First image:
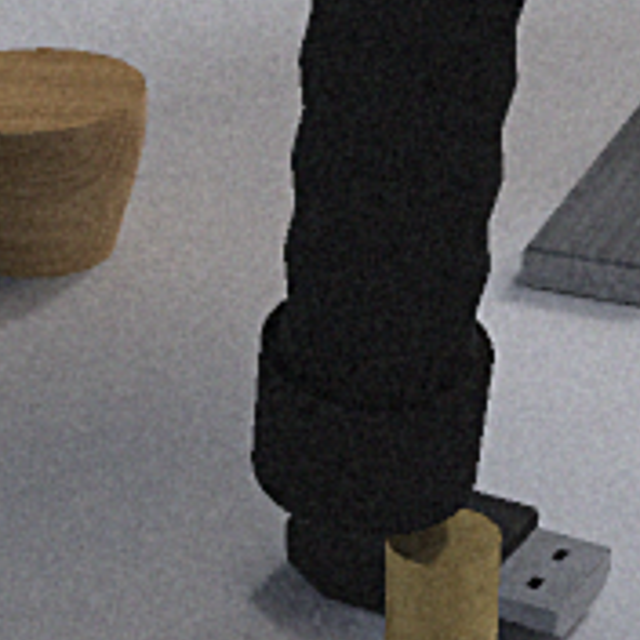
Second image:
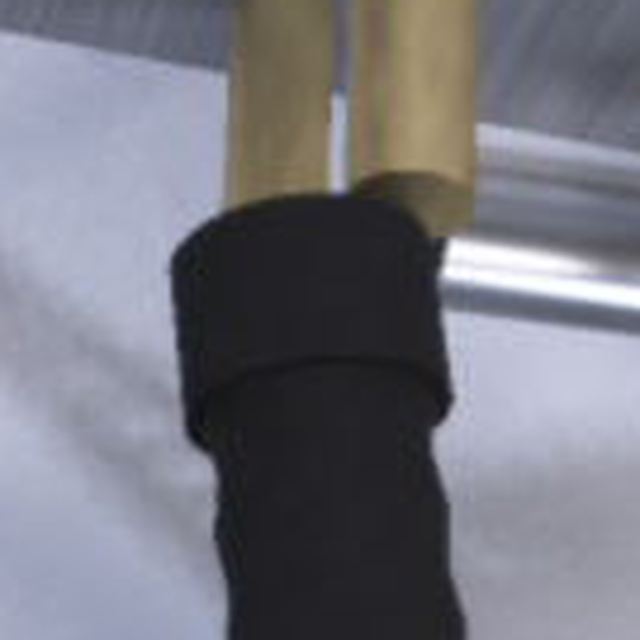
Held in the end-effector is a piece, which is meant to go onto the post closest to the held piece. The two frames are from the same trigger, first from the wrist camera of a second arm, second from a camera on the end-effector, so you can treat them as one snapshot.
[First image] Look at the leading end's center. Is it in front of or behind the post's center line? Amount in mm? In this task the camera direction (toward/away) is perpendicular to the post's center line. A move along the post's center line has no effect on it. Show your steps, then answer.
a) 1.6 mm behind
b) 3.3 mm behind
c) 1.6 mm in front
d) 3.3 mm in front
The first image: leading end at (363, 468), post at (443, 536)
The second image: leading end at (300, 255), post at (409, 206)
Let g be the gap along the axis, d the offset away from the first image's camera, and s the offset to the right in the first image
s ≈ -6.0 mm
In the first image it looks 4.9 mm out along the axis: 0.85 g + 0.53 d + 0.01 s = 4.9
In the second image it looks 3.3 mm out along the axis: 0.84 g - 0.46 d - 0.27 s = 3.3
Solving: g = 3.8 mm, d = 3.3 mm
So: b

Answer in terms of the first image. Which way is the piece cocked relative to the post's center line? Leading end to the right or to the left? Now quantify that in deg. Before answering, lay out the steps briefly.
Leading end at (363, 468)
30 mm back along its center line: (403, 113)
If it were straight, that would be at (365, 88)
The difference has a component of 38.1 px to the right
At about 14.8 px/mm, that's 38.1 / 14.8 = 2.6 mm
Its back end leans asin(2.6 / 30) = 5° that way, so its leading end points to the left
So: left, 5°

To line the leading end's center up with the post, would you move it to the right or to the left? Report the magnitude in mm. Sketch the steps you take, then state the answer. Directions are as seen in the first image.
Leading end at (363, 468), post at (443, 536)
Gap along the axis ≈ 3.8 mm
Pushed straight on, it lands at (363, 511)
Its miss has a component of 80.2 px to the left
Scale that way ≈ 13.36 px/mm
Offset = 80.2 / 13.36 = 6.0 mm
So: right, 6.0 mm

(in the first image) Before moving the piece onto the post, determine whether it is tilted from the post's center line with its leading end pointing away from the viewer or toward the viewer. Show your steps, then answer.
If it were straight, the piece would be seen about 60° from end-on
It's seen about 53° from end-on
Its back end leans 60 - 53 = 7° toward the viewer, so its leading end points away from the viewer
So: away
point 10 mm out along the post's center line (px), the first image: (446, 418)
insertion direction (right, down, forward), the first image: [0.00, 0.86, 0.50]
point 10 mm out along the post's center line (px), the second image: (406, 340)
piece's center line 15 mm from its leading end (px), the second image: (326, 470)
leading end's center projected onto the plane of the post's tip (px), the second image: (302, 205)

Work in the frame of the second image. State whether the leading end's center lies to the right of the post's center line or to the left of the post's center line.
left

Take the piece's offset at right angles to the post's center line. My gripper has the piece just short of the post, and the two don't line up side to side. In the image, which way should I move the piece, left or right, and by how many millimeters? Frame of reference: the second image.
Right, 6.9 mm
